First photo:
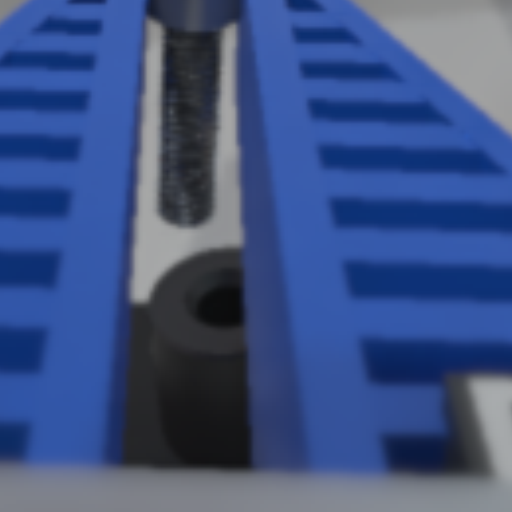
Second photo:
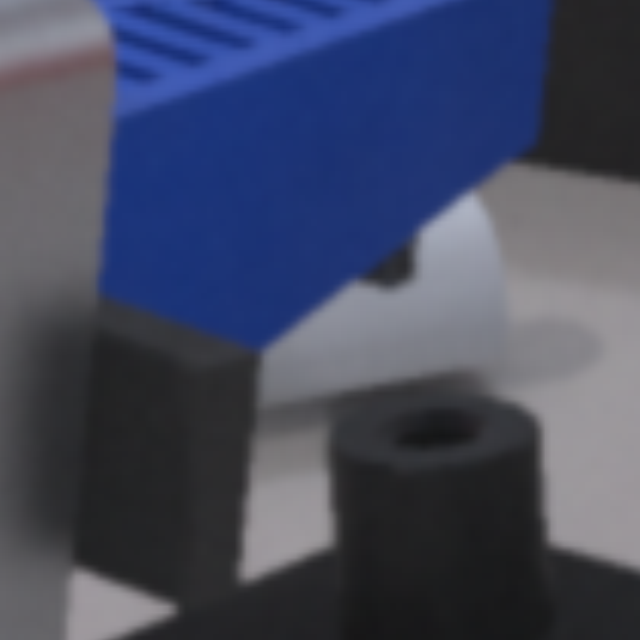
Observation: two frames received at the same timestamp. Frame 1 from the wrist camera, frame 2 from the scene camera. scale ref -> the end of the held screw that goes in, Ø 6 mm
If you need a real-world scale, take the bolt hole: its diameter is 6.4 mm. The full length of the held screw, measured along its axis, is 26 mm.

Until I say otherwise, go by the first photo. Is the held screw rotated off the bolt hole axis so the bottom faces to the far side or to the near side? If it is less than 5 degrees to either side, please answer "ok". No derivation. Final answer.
near side
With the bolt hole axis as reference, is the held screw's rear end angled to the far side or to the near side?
far side
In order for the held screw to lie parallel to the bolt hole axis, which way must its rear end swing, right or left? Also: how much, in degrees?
left, 7 degrees
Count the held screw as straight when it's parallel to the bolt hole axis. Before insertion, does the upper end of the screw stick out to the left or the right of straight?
right
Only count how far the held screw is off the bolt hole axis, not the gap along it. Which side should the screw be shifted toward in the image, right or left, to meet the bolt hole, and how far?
Right, 3.4 mm
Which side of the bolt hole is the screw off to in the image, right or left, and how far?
Left, 3.4 mm
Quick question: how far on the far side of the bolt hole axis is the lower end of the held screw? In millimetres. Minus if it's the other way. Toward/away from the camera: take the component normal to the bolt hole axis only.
-1.0
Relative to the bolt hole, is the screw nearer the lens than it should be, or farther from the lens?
Nearer
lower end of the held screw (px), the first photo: [185, 212]
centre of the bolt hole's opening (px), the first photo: [226, 297]
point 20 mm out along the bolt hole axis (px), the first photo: [213, 136]
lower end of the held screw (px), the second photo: [377, 276]
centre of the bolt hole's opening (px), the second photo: [432, 428]
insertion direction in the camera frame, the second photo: [0.06, 0.95, 0.31]
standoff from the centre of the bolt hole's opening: 12.0 mm
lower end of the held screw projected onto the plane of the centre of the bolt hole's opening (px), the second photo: [389, 426]
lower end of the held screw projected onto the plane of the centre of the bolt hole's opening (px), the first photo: [194, 307]
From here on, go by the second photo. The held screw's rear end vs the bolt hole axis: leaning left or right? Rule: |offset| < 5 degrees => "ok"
right
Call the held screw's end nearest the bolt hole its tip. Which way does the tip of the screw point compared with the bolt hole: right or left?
Left
